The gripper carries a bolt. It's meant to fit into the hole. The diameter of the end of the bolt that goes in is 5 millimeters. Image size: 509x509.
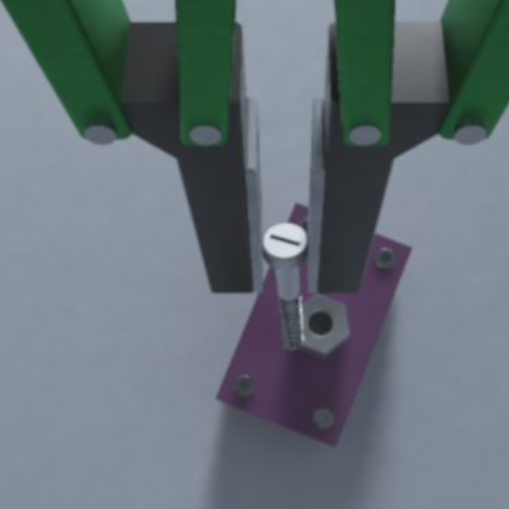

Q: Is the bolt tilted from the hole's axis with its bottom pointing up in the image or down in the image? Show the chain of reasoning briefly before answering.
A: Bottom at [292, 341]
30 mm back along its center line: [286, 262]
If it were straight, that would be at [294, 324]
The difference has a component of 64.3 px up in the image
At about 4.86 px/mm, that's 64.3 / 4.86 = 13.2 mm
Its top leans asin(13.2 / 30) = 26° that way, so its bottom points down in the image
Answer: Down

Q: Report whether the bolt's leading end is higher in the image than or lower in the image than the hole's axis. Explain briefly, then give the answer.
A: Bottom at [292, 341], hole at [320, 323]
Gap along the axis ≈ 2.3 mm
Pushed straight in, it lands at [292, 342]
Its miss has a component of 19.4 px down in the image
Scale that way ≈ 4.2 px/mm
Offset = 19.4 / 4.2 = 4.6 mm
Answer: Lower

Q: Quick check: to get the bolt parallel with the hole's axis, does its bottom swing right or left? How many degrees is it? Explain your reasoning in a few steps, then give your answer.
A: Bottom at [292, 341]
30 mm back along its center line: [286, 262]
If it were straight, that would be at [294, 324]
The difference has a component of 7.3 px left
At about 4.93 px/mm, that's 7.3 / 4.93 = 1.5 mm
Its top leans asin(1.5 / 30) = 3° that way, so its bottom points right
Answer: 3 degrees left

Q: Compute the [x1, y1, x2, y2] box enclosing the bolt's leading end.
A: [282, 332, 303, 350]

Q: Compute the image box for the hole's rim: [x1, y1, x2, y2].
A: [308, 310, 333, 335]

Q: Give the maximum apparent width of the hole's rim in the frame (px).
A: 25

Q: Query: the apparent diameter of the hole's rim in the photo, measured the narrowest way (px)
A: 25

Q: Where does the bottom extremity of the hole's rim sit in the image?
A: [320, 335]

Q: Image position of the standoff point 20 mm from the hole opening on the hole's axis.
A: [324, 310]

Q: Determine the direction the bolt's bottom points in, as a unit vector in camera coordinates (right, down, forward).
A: [0.05, 0.58, 0.82]

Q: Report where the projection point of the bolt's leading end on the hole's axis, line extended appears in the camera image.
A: [321, 321]

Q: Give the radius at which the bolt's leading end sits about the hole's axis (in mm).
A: 8.1
